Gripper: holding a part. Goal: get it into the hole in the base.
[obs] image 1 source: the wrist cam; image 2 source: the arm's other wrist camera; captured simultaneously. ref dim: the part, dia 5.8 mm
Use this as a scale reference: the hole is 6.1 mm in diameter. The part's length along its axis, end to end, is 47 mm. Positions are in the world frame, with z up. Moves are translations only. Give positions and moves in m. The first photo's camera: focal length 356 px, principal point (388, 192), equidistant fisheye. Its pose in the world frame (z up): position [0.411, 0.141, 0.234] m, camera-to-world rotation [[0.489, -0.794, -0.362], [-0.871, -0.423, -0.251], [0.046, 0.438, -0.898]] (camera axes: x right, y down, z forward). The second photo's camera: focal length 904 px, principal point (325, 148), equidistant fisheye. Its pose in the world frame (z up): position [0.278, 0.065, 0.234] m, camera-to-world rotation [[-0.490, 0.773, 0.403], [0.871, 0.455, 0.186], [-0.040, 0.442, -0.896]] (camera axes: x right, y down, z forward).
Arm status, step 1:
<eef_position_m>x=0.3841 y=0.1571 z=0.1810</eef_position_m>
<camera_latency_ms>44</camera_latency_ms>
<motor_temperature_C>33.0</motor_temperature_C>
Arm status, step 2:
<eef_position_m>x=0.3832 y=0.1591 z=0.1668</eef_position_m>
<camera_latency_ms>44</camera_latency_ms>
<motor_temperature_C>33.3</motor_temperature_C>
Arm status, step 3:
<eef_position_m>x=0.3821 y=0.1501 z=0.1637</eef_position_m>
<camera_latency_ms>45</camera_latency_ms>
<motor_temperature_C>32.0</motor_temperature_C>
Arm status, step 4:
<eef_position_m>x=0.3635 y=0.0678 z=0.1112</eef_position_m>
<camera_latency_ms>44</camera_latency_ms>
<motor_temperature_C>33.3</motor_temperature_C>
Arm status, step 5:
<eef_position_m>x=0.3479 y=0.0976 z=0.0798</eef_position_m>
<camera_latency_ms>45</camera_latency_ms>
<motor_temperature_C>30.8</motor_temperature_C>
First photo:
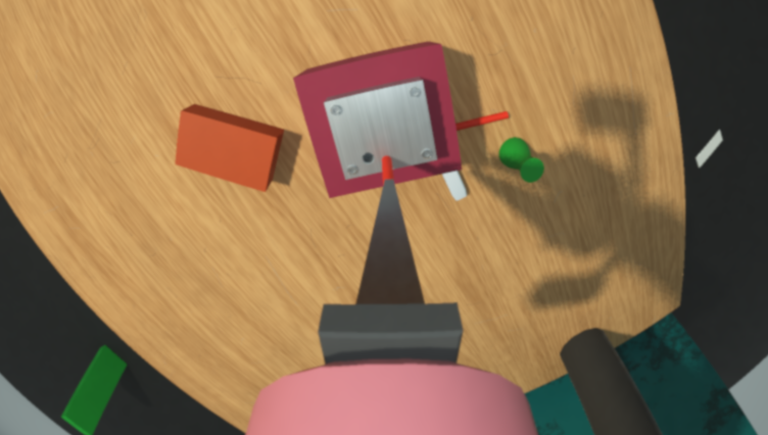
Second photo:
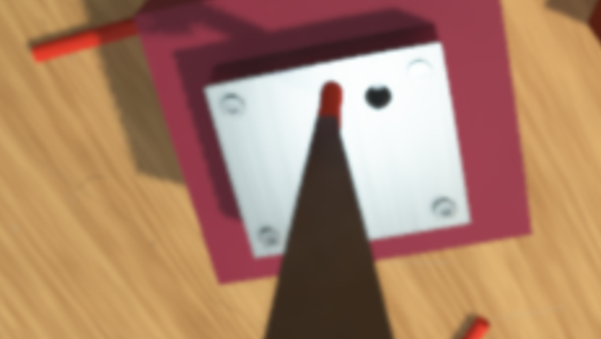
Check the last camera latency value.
45 ms
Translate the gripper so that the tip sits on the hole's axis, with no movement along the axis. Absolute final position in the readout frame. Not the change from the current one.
x=0.3438 y=0.1075 z=0.0798
